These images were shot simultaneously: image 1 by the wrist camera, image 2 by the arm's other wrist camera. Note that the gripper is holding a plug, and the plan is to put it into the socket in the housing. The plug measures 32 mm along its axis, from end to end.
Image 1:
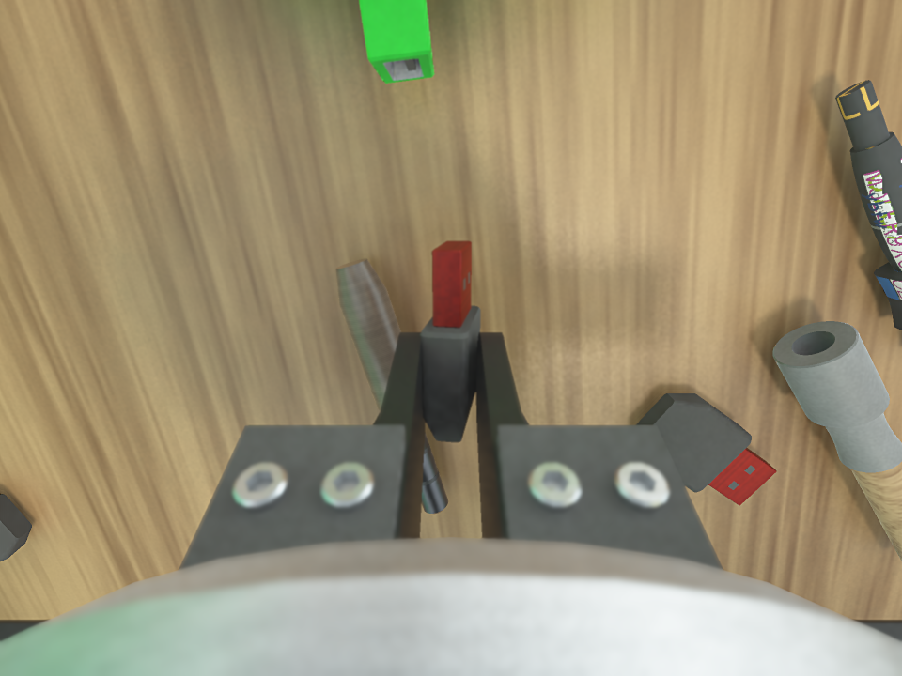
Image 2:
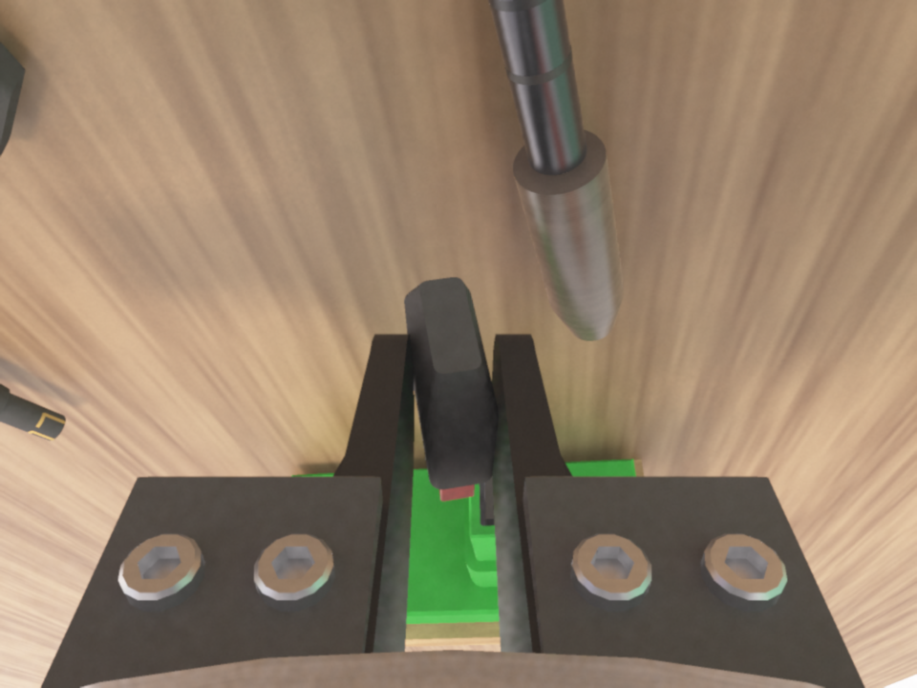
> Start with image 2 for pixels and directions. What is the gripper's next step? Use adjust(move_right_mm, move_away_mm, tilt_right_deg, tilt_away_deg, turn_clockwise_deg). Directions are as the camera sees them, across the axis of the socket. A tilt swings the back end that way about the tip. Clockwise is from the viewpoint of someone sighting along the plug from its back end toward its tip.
adjust(5.4, 4.9, -6, 2, 10)

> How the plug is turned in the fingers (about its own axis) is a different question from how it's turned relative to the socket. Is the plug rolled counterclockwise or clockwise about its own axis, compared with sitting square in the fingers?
counterclockwise

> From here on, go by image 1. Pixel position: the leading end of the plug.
(453, 245)

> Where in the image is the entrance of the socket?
(404, 70)

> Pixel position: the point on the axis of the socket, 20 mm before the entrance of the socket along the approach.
(422, 205)

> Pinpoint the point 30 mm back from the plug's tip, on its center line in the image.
(453, 414)

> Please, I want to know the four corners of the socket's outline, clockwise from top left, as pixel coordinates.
(382, 62), (418, 58), (423, 76), (393, 80)

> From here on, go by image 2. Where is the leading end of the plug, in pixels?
(450, 458)

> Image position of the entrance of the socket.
(494, 489)

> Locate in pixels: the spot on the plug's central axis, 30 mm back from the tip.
(449, 336)

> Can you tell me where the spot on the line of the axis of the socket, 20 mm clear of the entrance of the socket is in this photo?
(484, 438)

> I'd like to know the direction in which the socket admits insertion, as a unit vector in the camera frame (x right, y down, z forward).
[0.12, 0.55, 0.83]

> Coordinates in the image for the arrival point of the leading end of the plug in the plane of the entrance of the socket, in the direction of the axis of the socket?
(468, 523)

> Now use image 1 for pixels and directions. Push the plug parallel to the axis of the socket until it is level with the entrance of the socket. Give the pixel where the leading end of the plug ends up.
(431, 57)
